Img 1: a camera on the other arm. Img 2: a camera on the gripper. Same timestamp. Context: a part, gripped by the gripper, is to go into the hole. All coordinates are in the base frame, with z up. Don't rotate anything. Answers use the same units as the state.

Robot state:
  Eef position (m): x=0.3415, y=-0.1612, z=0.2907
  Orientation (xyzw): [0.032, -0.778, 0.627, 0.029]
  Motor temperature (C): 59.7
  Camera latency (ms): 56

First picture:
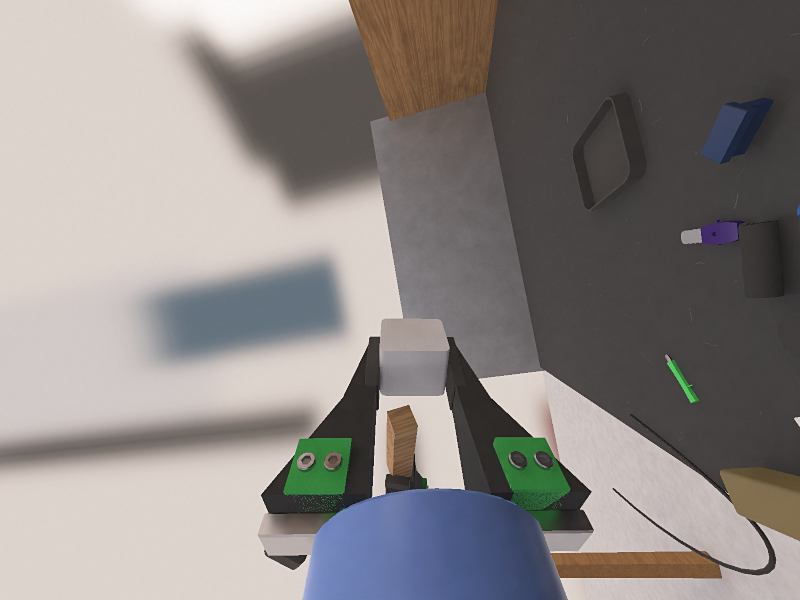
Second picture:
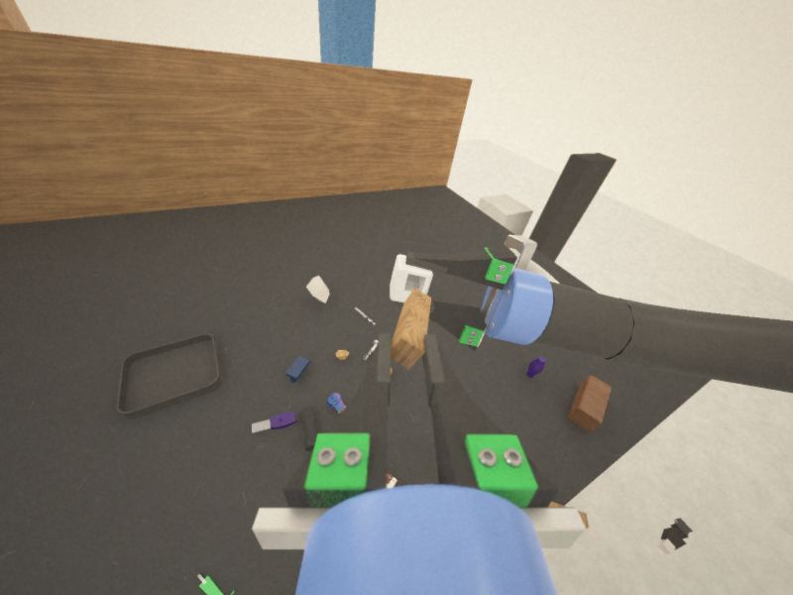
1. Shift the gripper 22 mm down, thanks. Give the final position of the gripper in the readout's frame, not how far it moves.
x=0.3415, y=-0.1612, z=0.2687
